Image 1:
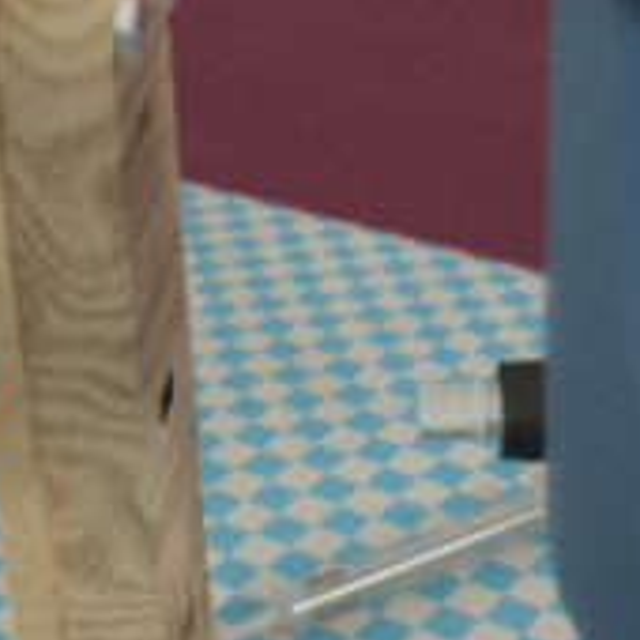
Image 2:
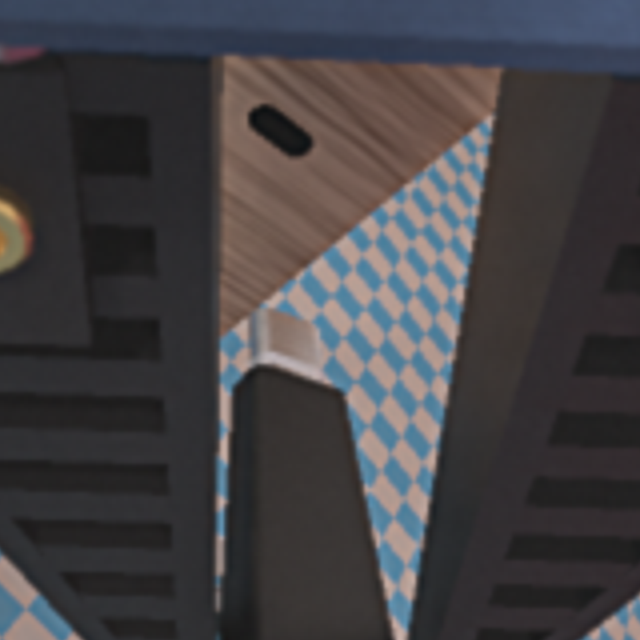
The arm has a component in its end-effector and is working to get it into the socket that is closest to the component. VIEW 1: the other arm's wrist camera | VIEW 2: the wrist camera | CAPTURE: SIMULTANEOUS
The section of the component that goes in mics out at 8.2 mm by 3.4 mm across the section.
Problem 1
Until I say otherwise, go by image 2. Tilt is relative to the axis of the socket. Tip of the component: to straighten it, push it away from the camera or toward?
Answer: Away

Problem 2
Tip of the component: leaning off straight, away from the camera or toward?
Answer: Toward

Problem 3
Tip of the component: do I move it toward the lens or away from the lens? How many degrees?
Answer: Away from the lens, 4.2°

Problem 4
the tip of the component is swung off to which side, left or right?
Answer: left

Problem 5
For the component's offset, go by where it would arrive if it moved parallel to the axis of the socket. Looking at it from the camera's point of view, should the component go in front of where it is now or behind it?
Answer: front

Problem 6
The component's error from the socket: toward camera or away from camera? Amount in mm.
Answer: Away from camera, 1.3 mm.

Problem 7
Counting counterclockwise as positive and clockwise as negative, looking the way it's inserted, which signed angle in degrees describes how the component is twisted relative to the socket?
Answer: 11.9°

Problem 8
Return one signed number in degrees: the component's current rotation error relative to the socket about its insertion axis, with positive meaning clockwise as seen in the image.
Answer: -11.9
